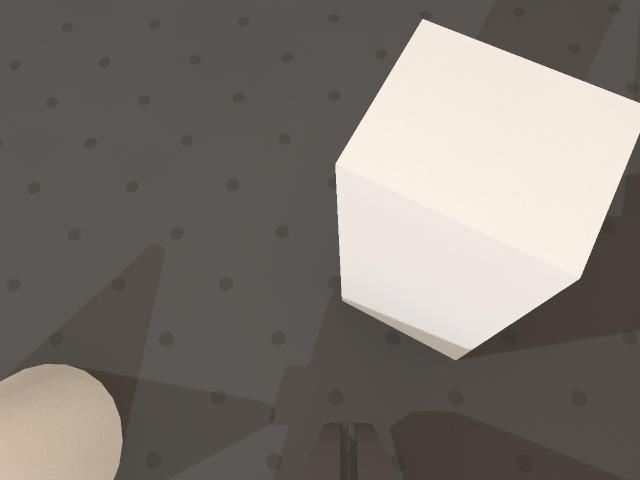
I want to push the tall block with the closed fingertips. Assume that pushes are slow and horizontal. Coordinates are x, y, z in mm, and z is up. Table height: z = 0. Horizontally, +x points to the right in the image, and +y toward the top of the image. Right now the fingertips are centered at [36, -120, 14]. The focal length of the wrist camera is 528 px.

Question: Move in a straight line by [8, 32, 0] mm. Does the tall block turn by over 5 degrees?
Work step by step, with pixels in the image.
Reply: The push goes from [348, 428] to [380, 293].
In the image, it goes mostly up.
The center of mass is at [443, 236]. Projected to the push's height, it's at [426, 271].
The push's line passes left of the center of mass.
Pushing up, left of the center of mass, turns it clockwise.
Answer: Yes

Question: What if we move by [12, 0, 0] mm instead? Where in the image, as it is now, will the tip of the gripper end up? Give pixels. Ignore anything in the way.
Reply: [399, 428]

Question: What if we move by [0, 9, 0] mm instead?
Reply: [347, 387]

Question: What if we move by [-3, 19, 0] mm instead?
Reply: [335, 346]

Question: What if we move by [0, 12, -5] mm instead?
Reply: [347, 376]
